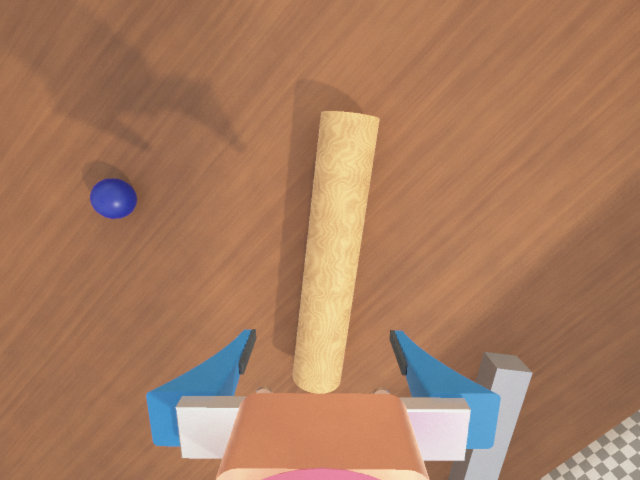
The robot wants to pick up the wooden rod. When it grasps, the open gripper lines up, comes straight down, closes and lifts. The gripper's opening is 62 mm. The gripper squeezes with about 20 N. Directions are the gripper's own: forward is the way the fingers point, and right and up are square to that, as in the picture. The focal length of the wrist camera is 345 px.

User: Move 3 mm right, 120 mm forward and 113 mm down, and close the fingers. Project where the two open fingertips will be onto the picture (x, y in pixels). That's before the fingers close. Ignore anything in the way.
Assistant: [291, 378] and [361, 379]

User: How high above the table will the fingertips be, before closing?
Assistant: 11 mm

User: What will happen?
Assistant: The fingers miss it, and close on air.

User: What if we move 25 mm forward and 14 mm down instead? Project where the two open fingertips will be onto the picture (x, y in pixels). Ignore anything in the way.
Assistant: [266, 332] and [379, 333]

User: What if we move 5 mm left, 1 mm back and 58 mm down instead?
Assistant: [251, 438] and [373, 439]

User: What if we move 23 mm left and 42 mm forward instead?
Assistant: [230, 296] and [336, 297]

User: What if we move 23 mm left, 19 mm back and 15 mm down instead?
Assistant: [195, 387] and [341, 388]
